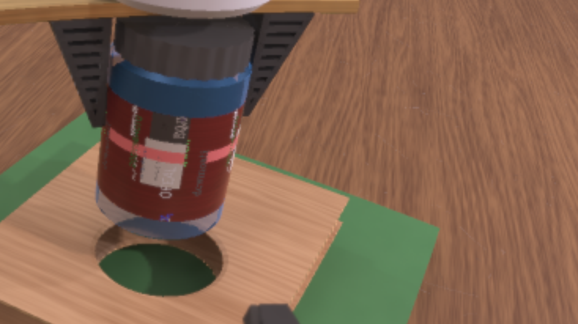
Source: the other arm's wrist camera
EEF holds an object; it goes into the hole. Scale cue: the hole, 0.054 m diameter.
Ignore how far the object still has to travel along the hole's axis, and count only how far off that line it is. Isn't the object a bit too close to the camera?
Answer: No
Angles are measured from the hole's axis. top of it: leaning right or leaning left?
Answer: right
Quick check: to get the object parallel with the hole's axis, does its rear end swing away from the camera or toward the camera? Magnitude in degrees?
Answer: Toward, 1°
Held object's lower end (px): (158, 204)
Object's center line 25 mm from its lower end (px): (166, 151)
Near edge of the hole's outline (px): (154, 294)
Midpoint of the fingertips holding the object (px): (171, 118)
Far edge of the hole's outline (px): (163, 215)
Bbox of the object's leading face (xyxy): [99, 172, 216, 240]
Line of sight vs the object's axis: 56°
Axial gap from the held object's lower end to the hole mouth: 20 mm
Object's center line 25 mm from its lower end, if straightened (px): (164, 151)
